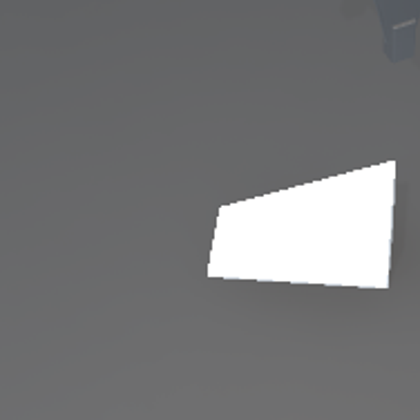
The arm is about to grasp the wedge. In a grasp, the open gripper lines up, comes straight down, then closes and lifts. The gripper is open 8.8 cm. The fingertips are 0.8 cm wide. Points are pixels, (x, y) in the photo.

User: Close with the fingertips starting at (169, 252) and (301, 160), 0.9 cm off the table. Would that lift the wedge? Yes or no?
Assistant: No
